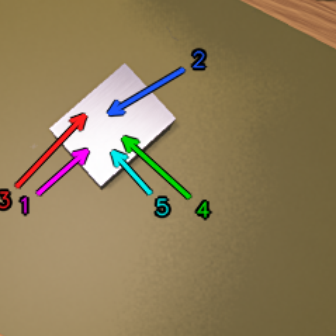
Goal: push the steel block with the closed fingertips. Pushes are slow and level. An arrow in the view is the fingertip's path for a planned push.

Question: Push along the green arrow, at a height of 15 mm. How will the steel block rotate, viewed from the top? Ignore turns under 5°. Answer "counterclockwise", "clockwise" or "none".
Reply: none
